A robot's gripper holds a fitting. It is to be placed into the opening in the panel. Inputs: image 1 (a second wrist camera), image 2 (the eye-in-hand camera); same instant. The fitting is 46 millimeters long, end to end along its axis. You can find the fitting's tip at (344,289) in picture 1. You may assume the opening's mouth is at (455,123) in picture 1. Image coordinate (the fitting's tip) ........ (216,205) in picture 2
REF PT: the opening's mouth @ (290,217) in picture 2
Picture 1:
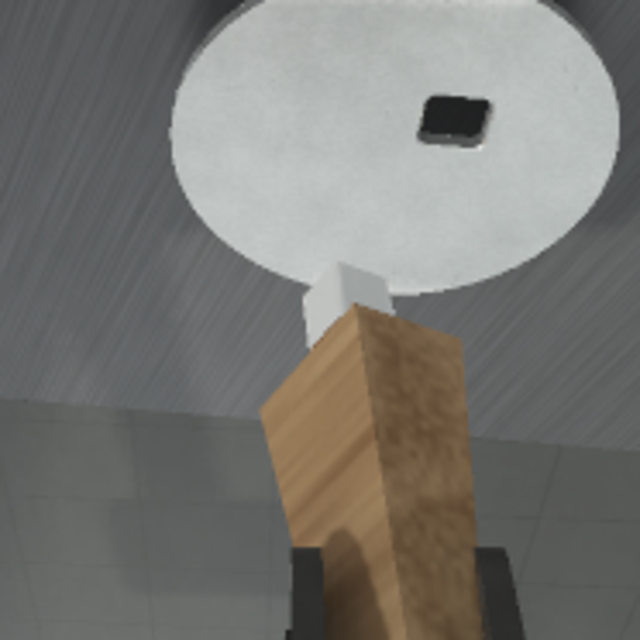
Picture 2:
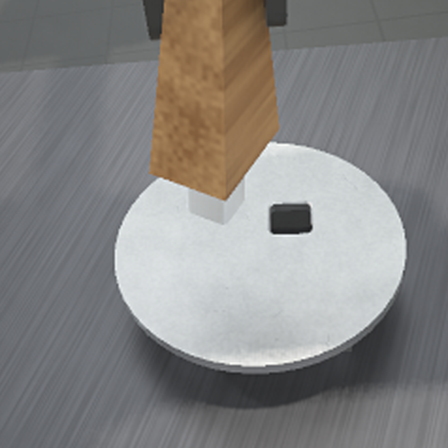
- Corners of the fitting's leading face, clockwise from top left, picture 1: (334,258), (391,278), (355,319), (298,300)
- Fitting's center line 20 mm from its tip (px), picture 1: (368,433)
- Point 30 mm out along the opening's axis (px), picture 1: (478,318)
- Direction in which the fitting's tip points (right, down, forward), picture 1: [-0.08, -0.63, 0.78]
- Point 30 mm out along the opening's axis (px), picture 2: (281,98)
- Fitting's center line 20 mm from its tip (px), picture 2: (215,114)
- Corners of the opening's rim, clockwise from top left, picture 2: (269,203), (310,201), (312,232), (269,233)
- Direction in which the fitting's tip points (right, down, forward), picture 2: [0.07, 0.76, 0.65]
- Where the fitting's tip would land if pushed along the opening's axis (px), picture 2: (226,268)
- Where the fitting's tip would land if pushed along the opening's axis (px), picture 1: (343,185)
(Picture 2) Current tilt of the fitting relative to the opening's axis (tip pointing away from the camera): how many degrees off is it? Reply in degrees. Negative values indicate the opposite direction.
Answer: -2
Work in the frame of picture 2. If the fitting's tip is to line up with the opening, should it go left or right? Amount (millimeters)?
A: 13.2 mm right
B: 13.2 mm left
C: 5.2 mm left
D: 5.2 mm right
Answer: A
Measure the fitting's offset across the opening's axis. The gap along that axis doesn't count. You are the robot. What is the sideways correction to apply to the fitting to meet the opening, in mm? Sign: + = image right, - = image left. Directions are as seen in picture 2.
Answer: +13.2 mm
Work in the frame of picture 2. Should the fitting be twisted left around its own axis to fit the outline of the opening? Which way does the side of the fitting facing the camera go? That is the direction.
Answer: No
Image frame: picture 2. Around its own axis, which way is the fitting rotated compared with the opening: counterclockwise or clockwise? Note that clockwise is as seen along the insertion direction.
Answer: Clockwise
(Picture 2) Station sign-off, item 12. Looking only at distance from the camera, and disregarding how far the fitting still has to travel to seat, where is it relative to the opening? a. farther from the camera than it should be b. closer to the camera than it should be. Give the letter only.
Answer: b
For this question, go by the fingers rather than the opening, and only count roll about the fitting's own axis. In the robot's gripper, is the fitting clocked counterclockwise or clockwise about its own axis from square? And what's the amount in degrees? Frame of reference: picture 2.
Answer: 30° clockwise
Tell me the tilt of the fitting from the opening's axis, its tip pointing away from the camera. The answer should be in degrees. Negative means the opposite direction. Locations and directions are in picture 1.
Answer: 1
